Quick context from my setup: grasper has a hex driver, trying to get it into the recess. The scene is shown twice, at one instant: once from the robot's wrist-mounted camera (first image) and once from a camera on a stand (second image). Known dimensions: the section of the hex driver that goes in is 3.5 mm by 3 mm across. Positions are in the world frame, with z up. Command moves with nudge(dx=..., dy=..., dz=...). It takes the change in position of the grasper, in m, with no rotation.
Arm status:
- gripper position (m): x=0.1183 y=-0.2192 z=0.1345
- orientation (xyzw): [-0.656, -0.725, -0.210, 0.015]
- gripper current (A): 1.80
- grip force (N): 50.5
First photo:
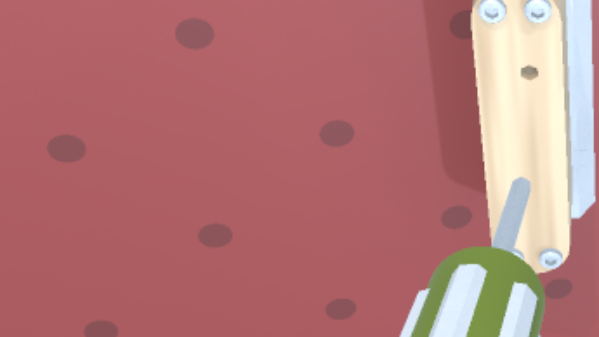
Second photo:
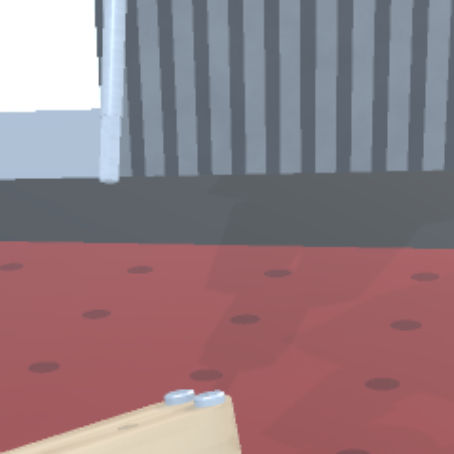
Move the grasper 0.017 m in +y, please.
nudge(dx=0.0000, dy=0.0170, dz=0.0000)
